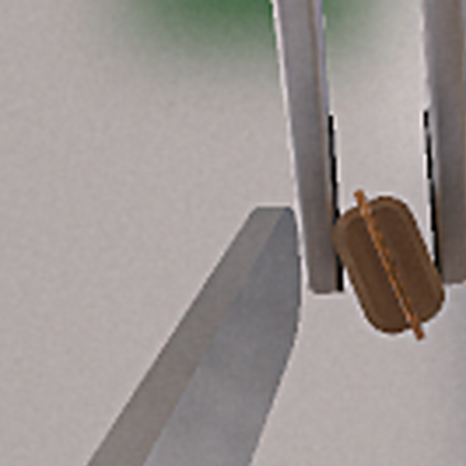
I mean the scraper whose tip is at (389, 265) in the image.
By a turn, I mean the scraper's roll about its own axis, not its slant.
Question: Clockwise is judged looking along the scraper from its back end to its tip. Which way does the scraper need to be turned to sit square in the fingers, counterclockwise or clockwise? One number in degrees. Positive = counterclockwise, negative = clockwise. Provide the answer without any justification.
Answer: +19.4
